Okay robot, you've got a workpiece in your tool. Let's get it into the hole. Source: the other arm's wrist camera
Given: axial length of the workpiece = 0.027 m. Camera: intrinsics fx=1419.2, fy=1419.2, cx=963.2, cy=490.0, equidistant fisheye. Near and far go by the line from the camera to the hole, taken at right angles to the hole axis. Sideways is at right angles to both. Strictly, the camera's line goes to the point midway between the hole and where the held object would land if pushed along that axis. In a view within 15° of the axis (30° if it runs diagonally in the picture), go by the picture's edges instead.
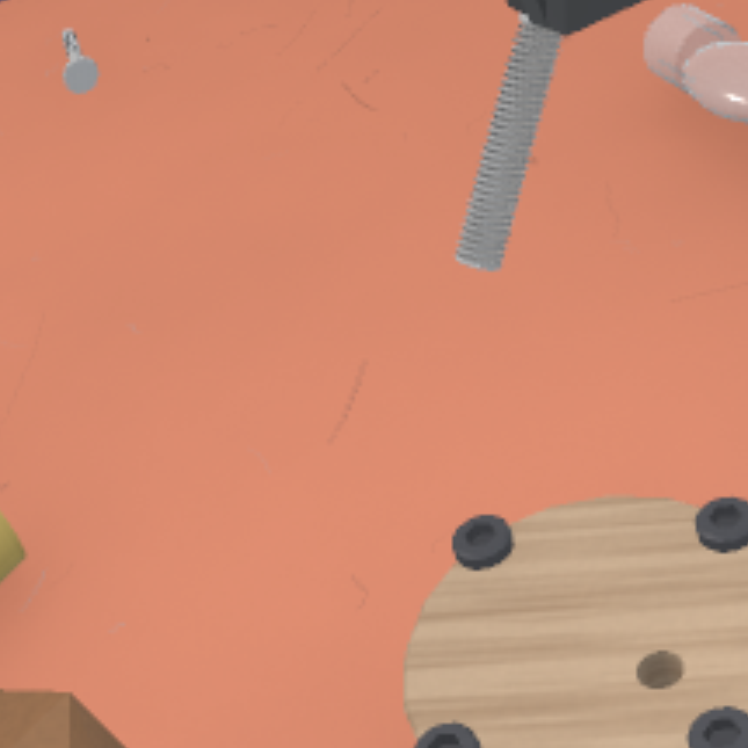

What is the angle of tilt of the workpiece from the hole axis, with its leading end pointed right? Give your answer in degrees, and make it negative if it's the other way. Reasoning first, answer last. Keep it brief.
Leading end at (477, 263)
10 mm back along its center line: (521, 98)
If it were straight, that would be at (441, 116)
The difference has a component of 82.3 px right
At about 17.75 px/mm, that's 82.3 / 17.75 = 4.6 mm
Its back end leans asin(4.6 / 10) = 27° that way, so its leading end points left
Answer: -27

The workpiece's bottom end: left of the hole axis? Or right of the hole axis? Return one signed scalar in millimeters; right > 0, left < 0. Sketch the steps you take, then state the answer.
Leading end at (477, 263), hole at (660, 669)
Gap along the axis ≈ 39.0 mm
Pushed straight in, it lands at (597, 677)
Its miss has a component of 61.8 px left
Scale that way ≈ 12.83 px/mm
Offset = 61.8 / 12.83 = 4.8 mm
Answer: -4.8

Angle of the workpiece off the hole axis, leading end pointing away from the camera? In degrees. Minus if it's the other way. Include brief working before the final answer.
If it were straight, the workpiece would be seen about 57° from end-on
It's seen about 77° from end-on
Its back end leans 77 - 57 = 20° away from the camera, so its leading end points towards the camera
Answer: -20

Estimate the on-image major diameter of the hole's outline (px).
48

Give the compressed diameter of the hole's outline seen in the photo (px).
37

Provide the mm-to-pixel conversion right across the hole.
12.9

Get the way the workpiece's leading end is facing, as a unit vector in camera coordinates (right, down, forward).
[-0.32, 0.90, 0.28]
